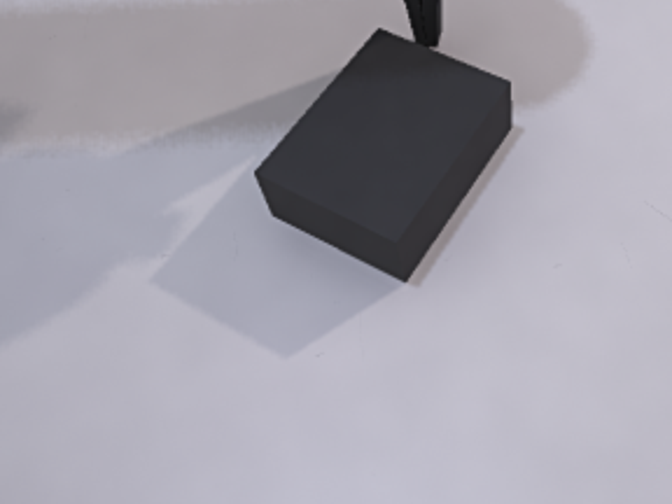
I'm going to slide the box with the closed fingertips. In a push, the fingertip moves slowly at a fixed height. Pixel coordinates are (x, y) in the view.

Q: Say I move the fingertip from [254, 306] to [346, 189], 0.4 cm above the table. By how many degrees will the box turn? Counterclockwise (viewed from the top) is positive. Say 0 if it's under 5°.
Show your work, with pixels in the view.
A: In the view, it goes mostly up.
The center of mass is at [391, 148]. Projected to the push's height, it's at [394, 164].
The push's line passes left of the center of mass.
Pushing up, left of the center of mass, turns it clockwise.
Answer: -6
